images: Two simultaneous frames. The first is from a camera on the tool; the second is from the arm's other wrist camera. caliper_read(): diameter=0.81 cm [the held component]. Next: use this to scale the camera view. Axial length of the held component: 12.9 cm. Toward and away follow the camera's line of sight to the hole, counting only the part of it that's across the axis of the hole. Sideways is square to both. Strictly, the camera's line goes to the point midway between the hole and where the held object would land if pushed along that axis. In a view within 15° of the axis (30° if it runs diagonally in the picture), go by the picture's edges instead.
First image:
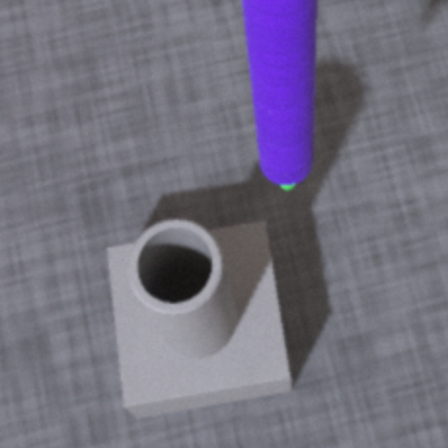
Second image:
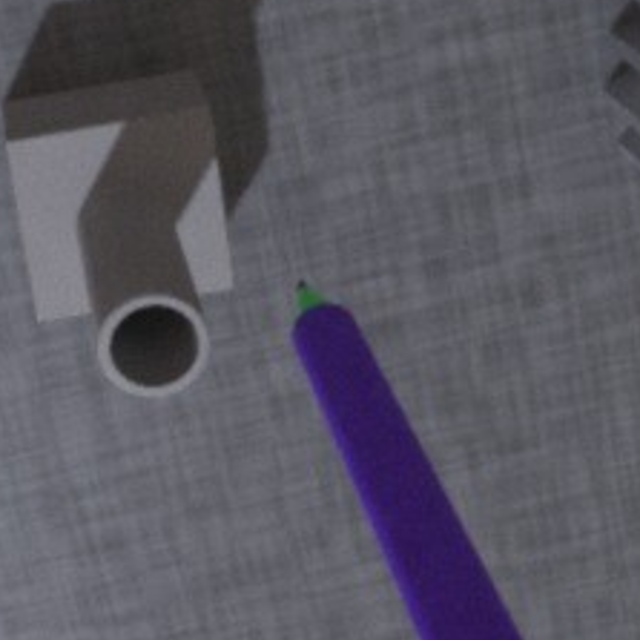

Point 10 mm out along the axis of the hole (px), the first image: (168, 251)
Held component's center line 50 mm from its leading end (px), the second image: (381, 452)
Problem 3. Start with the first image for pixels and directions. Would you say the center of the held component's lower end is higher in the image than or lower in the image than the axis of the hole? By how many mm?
Higher, 11.1 mm
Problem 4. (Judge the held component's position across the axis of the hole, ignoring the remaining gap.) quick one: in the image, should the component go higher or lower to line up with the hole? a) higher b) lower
b
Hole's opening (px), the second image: (154, 346)
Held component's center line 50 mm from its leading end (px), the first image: (283, 84)
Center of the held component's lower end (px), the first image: (287, 189)
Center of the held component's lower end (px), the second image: (300, 282)
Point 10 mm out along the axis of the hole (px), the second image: (161, 376)
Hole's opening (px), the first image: (174, 265)
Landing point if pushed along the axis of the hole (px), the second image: (293, 268)
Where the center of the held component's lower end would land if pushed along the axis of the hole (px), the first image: (288, 197)
